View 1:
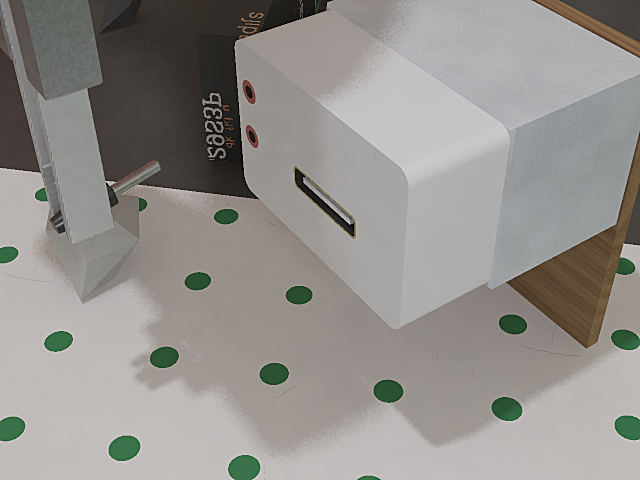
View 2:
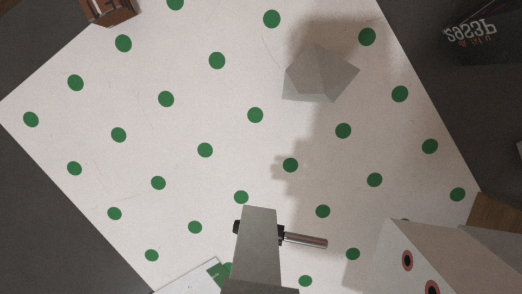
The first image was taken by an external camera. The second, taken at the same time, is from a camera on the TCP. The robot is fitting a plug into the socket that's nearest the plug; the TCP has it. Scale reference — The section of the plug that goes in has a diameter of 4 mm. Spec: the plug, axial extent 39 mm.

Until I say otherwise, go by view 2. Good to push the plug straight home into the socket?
No. Swing the plug's tail end 2.2° toward the bottom of the picture and 10.2° to the near side, pivoting on its tip. Shift the plug 1.3 mm toward the bottom of the picture and 2.3 mm to the far side. Then push it straight in.

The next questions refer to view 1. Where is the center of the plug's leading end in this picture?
(158, 164)

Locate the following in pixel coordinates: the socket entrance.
(252, 136)

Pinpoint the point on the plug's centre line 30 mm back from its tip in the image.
(78, 212)

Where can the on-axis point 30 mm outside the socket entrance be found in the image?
(173, 166)

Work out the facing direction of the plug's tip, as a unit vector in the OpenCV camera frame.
[0.78, -0.53, 0.34]

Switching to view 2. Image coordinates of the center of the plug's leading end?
(327, 244)

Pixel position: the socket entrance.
(407, 260)

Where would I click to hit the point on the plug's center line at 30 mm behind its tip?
(254, 230)

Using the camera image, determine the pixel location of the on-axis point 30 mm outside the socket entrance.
(335, 249)

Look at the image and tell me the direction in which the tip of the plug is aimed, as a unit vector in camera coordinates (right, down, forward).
[0.98, 0.14, -0.16]

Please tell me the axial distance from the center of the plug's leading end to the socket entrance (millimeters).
34.0 mm

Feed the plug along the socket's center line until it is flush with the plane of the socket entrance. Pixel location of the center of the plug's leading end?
(410, 257)

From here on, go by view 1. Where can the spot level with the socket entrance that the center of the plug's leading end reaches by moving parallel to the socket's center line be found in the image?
(248, 130)

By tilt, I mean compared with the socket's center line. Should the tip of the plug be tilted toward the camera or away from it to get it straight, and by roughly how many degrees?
Away from the camera, 3.4°

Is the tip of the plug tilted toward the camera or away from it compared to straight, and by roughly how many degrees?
Toward the camera, 3.4°

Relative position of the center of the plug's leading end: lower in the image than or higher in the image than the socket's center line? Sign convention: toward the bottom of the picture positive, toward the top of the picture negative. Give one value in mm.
-2.4
